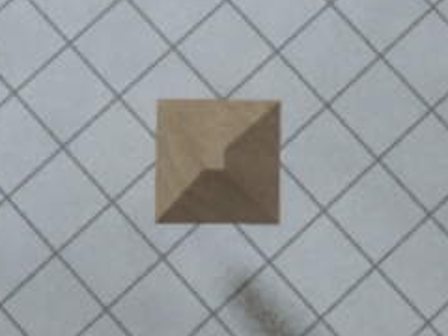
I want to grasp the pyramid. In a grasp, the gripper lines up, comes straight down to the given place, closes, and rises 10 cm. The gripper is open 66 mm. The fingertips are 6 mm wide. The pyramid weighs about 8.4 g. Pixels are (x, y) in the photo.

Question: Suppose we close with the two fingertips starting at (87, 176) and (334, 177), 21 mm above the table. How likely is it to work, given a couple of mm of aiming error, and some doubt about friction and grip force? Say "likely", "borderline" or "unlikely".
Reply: borderline
